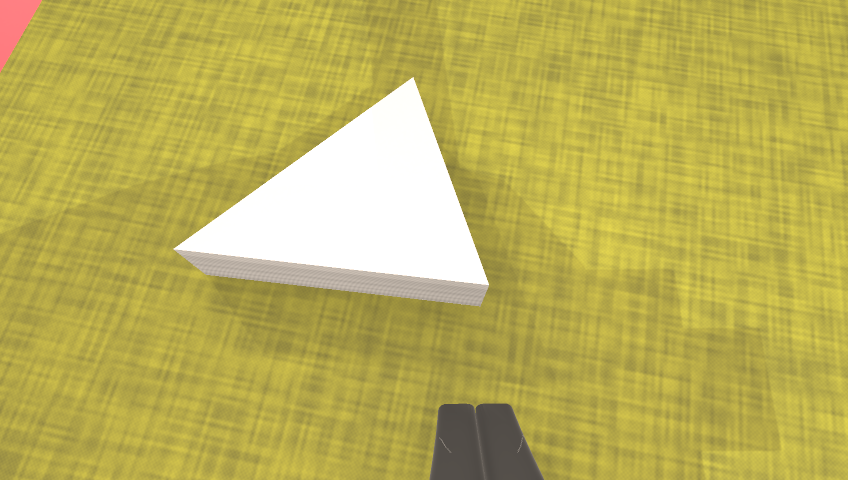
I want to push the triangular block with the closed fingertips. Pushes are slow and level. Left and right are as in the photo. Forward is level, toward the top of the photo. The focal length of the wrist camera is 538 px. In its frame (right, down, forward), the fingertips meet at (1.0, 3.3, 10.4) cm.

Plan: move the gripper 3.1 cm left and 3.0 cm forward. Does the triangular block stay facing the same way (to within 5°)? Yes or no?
No
